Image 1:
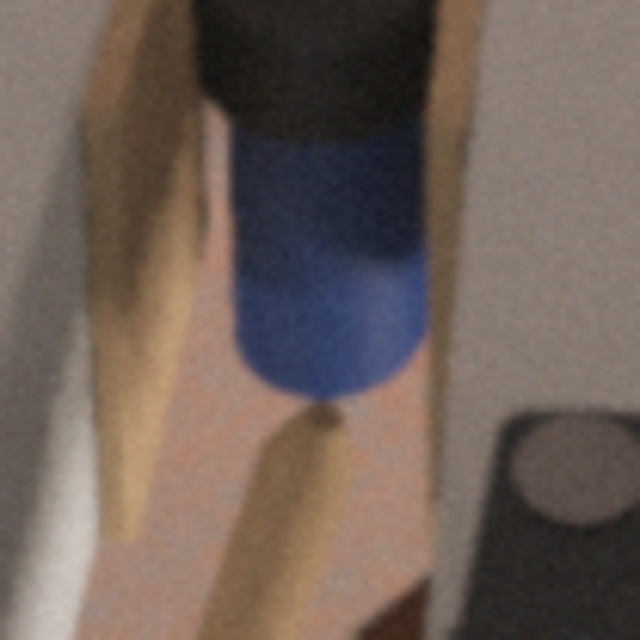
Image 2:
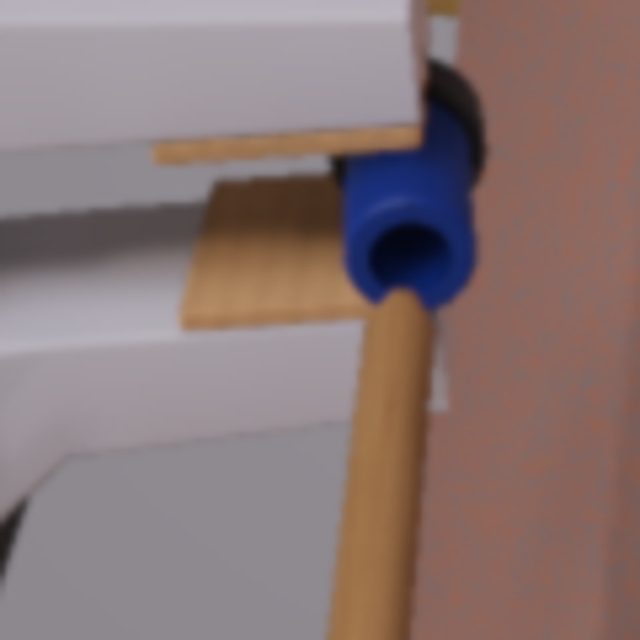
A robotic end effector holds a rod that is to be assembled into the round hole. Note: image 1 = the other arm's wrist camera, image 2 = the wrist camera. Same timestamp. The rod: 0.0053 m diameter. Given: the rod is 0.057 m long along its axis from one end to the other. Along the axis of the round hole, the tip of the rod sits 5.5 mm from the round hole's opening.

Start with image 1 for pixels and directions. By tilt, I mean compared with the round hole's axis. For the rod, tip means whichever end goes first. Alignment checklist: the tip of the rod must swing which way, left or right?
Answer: left

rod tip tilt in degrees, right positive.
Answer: 17

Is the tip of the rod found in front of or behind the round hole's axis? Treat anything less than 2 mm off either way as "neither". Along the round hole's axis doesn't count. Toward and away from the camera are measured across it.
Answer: neither

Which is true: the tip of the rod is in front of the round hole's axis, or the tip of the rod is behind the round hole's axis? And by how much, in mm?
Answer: in front, 1 mm

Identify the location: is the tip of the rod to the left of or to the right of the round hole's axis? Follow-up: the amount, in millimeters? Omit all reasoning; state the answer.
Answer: 0 mm

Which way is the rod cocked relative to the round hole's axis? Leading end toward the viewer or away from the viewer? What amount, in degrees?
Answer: away, 4 degrees
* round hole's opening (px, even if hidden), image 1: (330, 327)
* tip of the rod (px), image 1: (324, 415)
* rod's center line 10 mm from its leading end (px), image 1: (271, 564)
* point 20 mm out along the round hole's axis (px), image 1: (334, 605)
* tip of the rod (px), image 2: (403, 299)
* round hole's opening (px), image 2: (410, 258)
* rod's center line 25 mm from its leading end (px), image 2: (373, 586)
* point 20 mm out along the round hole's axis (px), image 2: (413, 404)
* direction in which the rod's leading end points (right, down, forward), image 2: [0.01, -0.66, 0.75]
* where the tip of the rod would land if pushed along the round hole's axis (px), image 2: (402, 263)
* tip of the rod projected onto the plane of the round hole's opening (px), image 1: (323, 336)
